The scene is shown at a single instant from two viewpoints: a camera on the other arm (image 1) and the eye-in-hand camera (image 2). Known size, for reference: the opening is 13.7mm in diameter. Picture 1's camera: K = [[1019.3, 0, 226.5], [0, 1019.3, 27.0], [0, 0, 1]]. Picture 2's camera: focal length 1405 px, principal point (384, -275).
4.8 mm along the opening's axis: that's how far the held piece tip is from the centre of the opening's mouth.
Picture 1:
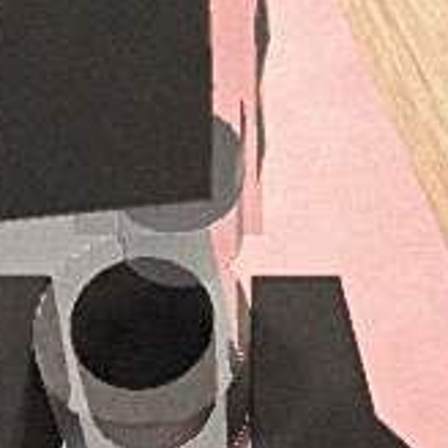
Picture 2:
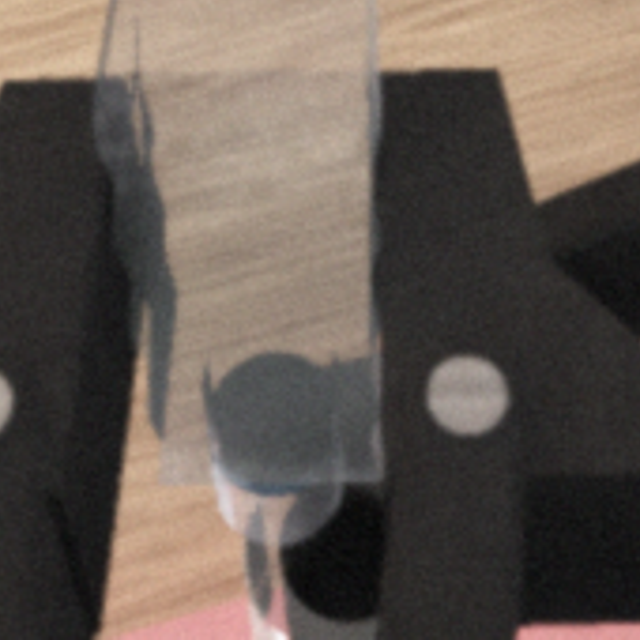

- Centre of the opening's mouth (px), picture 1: (142, 320)
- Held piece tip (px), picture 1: (181, 232)
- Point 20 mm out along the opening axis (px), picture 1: (123, 198)
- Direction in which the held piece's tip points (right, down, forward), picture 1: [0.01, 0.69, 0.73]
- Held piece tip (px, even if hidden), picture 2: (280, 480)
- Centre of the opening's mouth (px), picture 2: (350, 543)
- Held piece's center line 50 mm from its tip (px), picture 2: (251, 141)
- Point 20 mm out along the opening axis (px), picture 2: (345, 435)
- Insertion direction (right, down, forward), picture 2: [0.01, 0.81, 0.59]
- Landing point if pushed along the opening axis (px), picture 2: (282, 505)
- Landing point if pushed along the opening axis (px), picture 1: (183, 259)
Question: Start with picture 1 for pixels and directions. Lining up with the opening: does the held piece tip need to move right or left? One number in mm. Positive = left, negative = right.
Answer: 4.6
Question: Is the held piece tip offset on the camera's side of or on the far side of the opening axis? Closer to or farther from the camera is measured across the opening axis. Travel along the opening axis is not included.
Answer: Far side
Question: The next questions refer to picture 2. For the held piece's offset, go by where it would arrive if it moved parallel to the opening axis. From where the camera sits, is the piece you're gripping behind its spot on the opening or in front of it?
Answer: Behind
